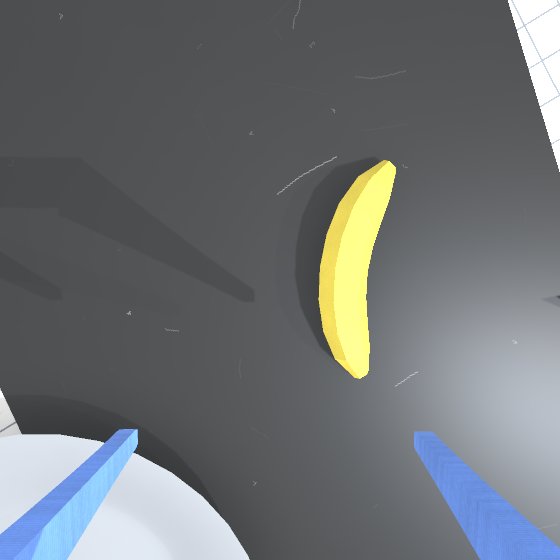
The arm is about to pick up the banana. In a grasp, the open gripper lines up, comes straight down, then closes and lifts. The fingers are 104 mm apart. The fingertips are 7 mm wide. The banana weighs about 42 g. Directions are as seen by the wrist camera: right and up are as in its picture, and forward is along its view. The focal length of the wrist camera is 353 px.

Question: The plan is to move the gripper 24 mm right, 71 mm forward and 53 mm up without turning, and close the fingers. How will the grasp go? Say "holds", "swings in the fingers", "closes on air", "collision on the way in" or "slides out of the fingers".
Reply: holds
